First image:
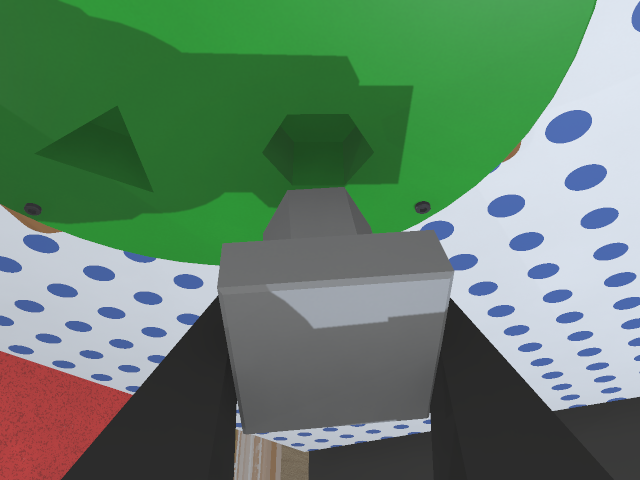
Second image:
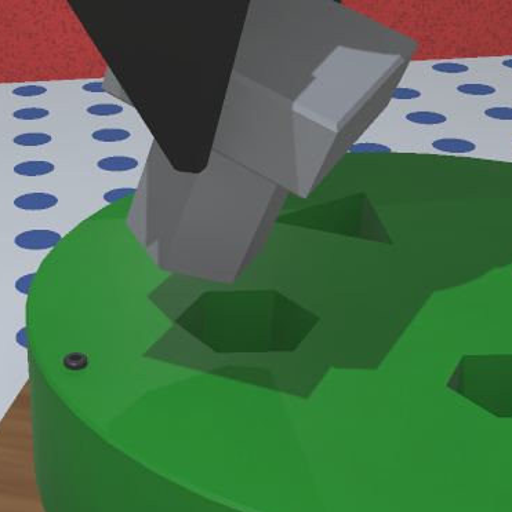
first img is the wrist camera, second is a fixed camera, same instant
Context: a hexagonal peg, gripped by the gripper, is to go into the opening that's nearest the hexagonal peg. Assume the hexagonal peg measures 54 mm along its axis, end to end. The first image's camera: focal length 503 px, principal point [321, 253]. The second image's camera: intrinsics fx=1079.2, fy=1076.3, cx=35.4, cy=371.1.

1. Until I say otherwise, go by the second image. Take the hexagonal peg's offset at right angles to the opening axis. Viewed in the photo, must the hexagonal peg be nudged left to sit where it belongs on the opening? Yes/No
No
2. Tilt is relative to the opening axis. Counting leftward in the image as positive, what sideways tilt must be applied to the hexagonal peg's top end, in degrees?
16°
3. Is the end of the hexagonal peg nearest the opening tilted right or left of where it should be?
left
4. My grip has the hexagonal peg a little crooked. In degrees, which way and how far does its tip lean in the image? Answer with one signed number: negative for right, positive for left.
16°
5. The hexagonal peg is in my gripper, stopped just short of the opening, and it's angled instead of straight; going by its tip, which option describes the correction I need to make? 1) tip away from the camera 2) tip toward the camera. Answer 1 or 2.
2
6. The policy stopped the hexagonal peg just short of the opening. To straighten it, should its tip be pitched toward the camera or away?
Its tip should be pitched toward the camera.
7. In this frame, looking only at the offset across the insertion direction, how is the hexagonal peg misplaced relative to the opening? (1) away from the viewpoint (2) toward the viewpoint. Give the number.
1
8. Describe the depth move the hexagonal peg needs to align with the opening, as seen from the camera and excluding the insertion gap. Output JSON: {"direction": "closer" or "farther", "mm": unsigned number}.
{"direction": "closer", "mm": 6.0}
